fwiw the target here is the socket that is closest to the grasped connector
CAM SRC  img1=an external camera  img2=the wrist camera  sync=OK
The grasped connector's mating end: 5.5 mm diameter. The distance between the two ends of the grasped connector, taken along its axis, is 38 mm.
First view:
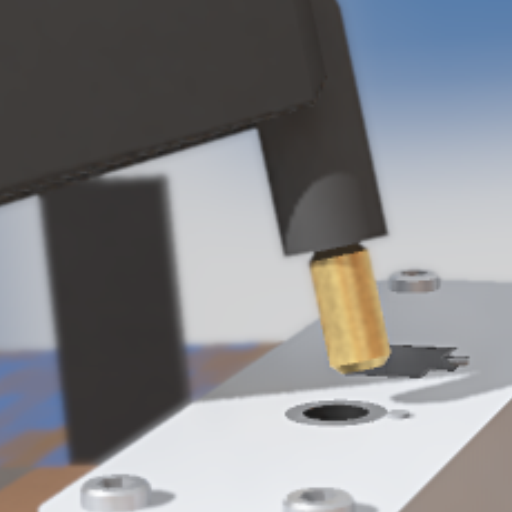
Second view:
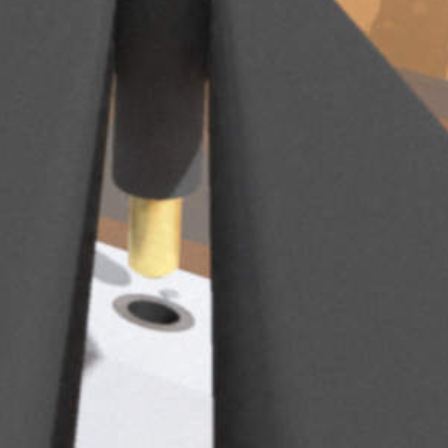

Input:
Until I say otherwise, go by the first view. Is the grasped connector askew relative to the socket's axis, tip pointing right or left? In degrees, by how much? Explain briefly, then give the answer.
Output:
Tip at (362, 368)
20 mm back along its center line: (315, 145)
If it were straight, that would be at (357, 143)
The difference has a component of 42.9 px left
At about 11.52 px/mm, that's 42.9 / 11.52 = 3.7 mm
Its back end leans asin(3.7 / 20) = 11° that way, so its tip points right
Answer: right, 11°
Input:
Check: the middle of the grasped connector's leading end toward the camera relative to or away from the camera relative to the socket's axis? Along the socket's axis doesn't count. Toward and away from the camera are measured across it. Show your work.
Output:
The first view: tip at (362, 368), socket at (336, 413)
The second view: tip at (152, 269), socket at (153, 312)
Let g be the gap along the axis, d the offset away from the first view's camera, and s the offset to the right in the first view
s ≈ 2.4 mm
In the first view it looks 3.8 mm out along the axis: 0.97 g + 0.25 d = 3.8
In the second view it looks -1.1 mm across the axis (right is positive): -1.0 d - 0.07 s = -1.1
Solving: g = 3.7 mm, d = 0.9 mm
Answer: away
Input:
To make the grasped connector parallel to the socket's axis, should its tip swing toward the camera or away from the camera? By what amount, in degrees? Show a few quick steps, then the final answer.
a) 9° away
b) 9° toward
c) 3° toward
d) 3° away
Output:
If it were straight, the grasped connector would be seen about 77° from end-on
It's seen about 86° from end-on
Its back end leans 86 - 77 = 9° away from the camera, so its tip points toward the camera
Answer: a
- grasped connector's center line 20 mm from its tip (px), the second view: (159, 99)
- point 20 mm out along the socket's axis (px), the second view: (192, 133)
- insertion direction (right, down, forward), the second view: [-0.20, 0.97, 0.12]
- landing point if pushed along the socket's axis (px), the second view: (145, 301)
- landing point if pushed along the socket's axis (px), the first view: (363, 409)
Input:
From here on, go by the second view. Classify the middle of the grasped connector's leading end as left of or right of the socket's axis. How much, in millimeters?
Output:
left, 1.1 mm
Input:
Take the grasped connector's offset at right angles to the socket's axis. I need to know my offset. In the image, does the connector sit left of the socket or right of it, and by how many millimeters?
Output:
Left of it, 1.1 mm
